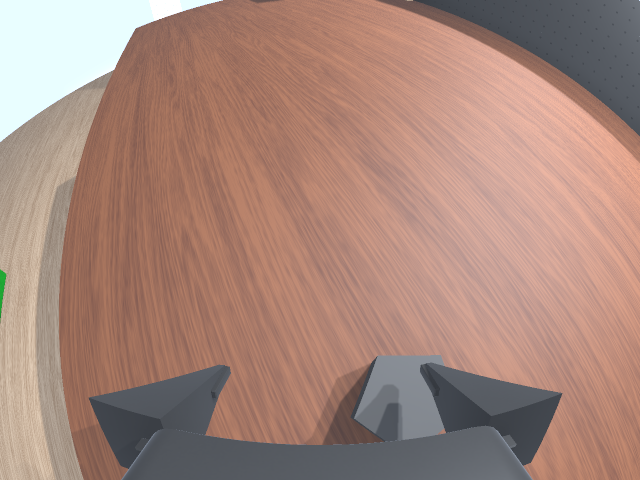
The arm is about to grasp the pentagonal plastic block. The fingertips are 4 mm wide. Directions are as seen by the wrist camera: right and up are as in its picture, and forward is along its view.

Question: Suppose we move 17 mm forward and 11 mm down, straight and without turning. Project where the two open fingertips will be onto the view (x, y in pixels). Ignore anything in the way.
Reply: (241, 375) and (408, 373)

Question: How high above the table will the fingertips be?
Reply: 19 mm

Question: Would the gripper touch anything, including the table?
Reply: Yes.

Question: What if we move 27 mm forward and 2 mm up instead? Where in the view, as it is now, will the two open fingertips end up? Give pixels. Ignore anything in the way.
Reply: (244, 346) and (404, 344)

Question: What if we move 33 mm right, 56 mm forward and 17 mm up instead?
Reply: (304, 311) and (440, 306)

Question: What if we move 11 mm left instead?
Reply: (210, 367) and (398, 369)

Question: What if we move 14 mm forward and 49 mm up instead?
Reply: (233, 267) and (416, 265)

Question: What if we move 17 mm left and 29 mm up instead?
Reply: (192, 310) and (388, 312)

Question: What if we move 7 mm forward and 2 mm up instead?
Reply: (234, 361) and (415, 359)

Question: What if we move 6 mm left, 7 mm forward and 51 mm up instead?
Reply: (217, 263) and (410, 261)
